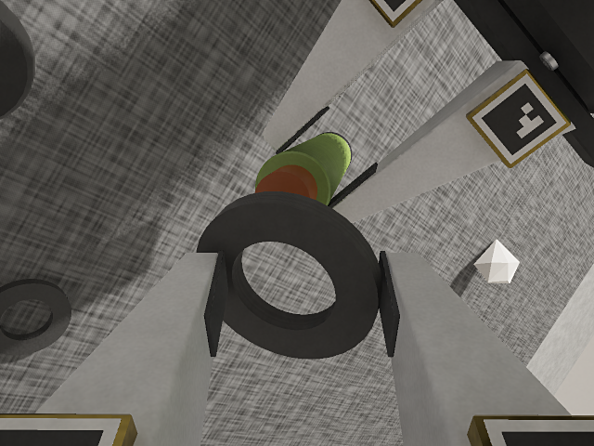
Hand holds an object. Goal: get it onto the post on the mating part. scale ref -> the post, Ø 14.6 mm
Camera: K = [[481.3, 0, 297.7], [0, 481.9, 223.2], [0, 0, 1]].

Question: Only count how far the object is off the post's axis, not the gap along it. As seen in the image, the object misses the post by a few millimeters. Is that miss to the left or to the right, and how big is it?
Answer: To the right, 5.9 mm
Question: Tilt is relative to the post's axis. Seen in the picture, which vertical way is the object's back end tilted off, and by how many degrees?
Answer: Down, 18°
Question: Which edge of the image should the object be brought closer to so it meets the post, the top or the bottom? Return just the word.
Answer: top
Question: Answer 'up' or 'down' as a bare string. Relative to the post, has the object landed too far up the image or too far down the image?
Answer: down
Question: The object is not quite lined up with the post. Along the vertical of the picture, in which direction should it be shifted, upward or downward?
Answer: Upward
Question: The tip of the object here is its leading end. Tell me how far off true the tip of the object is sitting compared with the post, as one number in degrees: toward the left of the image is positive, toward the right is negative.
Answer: -9°
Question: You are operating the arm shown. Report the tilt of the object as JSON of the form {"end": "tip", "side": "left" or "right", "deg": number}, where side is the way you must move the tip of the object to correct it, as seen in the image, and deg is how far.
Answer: {"end": "tip", "side": "left", "deg": 9}
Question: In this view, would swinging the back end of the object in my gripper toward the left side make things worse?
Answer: Yes
